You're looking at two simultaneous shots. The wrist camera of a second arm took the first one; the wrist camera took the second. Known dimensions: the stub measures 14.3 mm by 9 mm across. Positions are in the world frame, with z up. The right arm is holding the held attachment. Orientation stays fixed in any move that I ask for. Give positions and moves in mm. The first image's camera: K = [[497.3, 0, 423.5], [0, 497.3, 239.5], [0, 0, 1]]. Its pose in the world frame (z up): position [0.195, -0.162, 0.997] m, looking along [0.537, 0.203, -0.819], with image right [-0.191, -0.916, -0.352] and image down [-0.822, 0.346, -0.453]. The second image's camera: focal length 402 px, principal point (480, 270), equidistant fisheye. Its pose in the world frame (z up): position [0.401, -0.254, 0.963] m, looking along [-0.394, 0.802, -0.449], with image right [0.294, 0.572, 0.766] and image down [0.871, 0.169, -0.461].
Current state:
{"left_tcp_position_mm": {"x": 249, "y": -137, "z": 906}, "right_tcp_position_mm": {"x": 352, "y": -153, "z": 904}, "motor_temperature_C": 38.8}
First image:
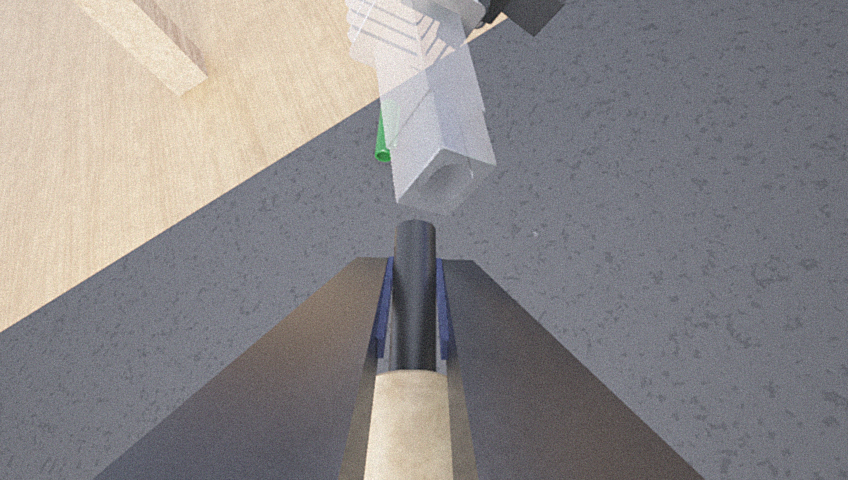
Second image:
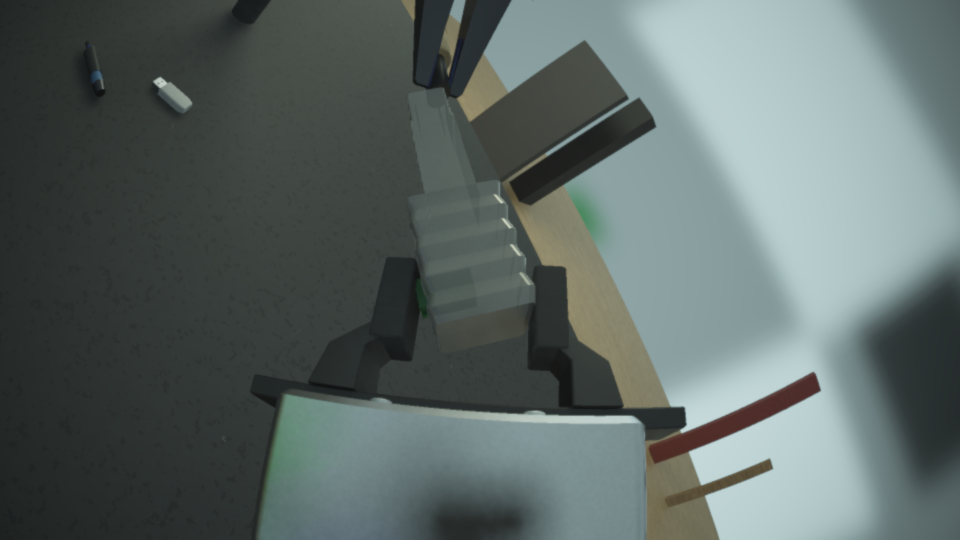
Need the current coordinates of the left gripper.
{"x": 249, "y": -137, "z": 906}
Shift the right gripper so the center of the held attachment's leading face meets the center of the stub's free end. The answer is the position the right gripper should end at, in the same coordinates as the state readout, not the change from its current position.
{"x": 339, "y": -144, "z": 907}
